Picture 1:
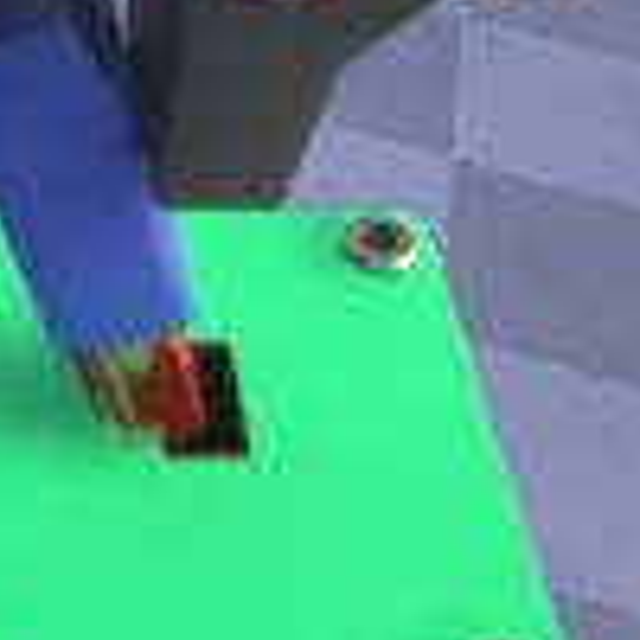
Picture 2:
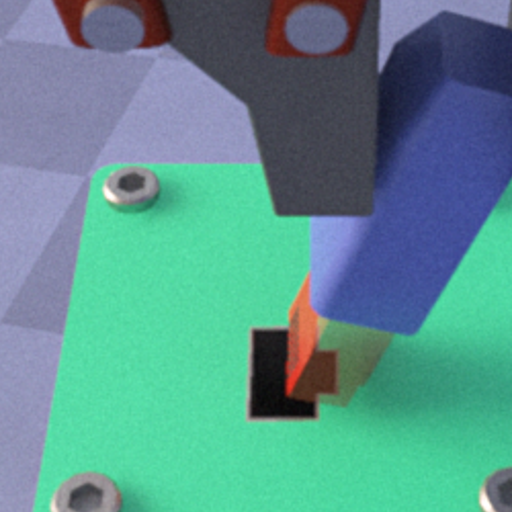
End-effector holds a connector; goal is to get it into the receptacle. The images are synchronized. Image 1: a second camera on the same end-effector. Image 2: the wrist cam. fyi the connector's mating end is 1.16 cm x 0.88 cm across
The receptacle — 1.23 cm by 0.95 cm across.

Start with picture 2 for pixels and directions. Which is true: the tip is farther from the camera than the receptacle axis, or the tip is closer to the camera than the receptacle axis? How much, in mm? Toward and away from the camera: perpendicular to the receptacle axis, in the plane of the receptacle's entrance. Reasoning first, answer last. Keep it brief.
Picture 2: tip at [316, 359], receptacle at [283, 372]
Picture 1: tip at [159, 388], receptacle at [199, 398]
Let g be the gap along the axis, d the offset away from picture 2's camera, and s the offset to the right in picture 2
s ≈ 3.7 mm
In picture 2 it looks 1.2 mm out along the axis: 0.6 g + 0.8 d - 0.02 s = 1.2
In picture 1 it looks 0.1 mm out along the axis: 0.62 g - 0.75 d - 0.24 s = 0.1
Solving: g = 1.8 mm, d = 0.2 mm
Answer: 0.2 mm farther

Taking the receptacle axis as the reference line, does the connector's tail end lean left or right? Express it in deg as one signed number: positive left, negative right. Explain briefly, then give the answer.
Tip at [316, 359]
30 mm back along its center line: [415, 176]
If it were straight, that would be at [315, 164]
The difference has a component of 100.4 px right
At about 10.44 px/mm, that's 100.4 / 10.44 = 9.6 mm
Its tail end leans asin(9.6 / 30) = 19° that way, so its tip points left
Answer: -19

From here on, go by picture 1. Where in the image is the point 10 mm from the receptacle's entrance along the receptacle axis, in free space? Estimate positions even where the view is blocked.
[213, 324]

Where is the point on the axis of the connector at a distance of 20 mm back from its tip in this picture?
[103, 238]

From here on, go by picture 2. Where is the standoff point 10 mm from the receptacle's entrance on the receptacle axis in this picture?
[281, 314]

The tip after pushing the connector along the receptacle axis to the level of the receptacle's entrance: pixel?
[316, 369]

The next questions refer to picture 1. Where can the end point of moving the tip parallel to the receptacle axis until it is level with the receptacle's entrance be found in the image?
[157, 402]

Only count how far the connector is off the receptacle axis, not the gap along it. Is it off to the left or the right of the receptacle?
left
